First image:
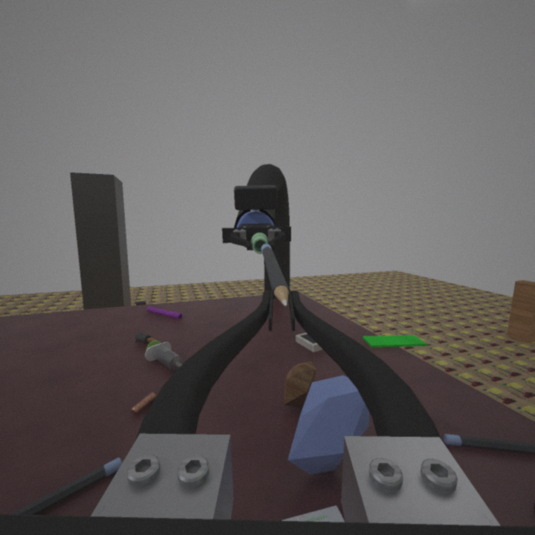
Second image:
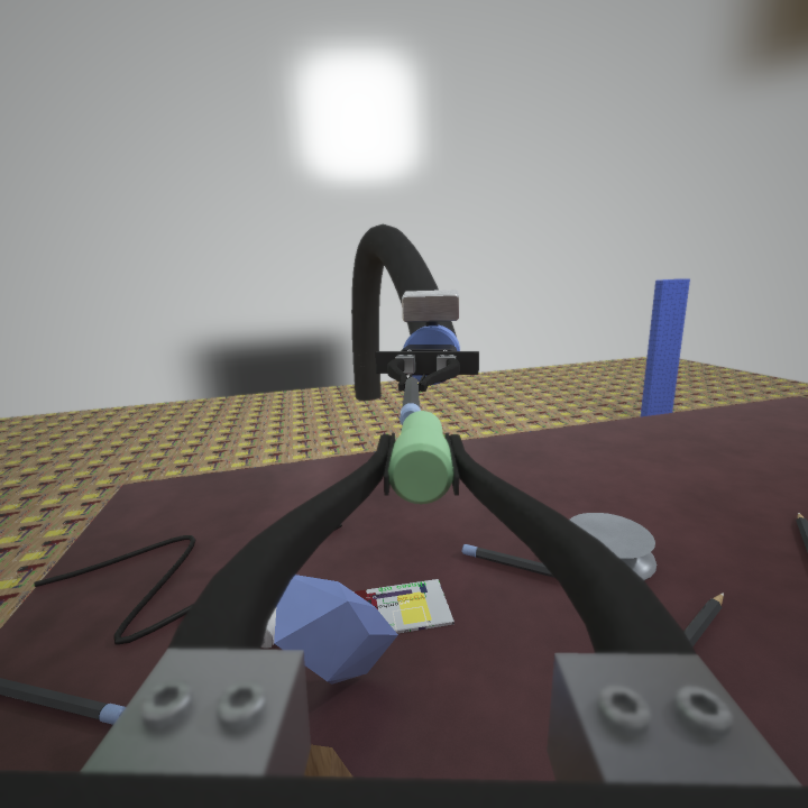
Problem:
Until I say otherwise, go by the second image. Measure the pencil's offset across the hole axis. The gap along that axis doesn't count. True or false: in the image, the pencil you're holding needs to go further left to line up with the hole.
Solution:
False
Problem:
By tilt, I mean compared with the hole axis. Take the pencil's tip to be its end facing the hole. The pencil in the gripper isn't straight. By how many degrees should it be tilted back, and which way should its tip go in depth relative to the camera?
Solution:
3.3°, tip away from the camera
